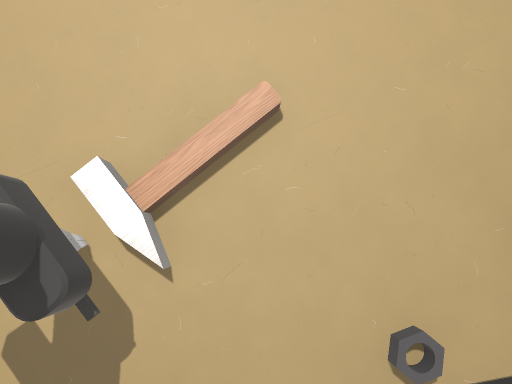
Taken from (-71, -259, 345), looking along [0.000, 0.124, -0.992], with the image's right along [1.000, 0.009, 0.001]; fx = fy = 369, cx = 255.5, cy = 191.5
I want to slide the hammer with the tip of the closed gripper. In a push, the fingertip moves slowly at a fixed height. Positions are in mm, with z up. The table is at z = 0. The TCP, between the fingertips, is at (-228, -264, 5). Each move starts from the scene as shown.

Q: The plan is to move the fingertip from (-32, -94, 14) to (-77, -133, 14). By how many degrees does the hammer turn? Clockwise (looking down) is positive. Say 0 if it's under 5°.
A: 0

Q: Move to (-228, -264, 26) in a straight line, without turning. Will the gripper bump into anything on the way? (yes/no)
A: no

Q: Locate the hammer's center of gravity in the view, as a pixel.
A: (128, 202)

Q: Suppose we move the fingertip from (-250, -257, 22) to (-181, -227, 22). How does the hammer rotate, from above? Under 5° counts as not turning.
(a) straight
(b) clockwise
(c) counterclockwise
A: a

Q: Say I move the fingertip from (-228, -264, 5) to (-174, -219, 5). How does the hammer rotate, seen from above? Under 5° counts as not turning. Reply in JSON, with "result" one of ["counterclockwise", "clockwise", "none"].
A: {"result": "none"}

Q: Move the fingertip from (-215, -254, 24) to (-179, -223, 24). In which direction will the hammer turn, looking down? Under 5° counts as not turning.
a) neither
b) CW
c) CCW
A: a

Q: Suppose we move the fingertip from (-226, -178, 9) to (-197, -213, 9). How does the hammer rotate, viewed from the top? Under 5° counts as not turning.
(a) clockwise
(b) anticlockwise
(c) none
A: c

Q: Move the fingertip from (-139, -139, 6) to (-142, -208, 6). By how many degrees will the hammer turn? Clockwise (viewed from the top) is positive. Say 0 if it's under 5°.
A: 25

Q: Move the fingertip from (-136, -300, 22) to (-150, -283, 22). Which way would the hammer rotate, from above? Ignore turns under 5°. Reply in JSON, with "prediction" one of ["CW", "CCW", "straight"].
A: {"prediction": "straight"}
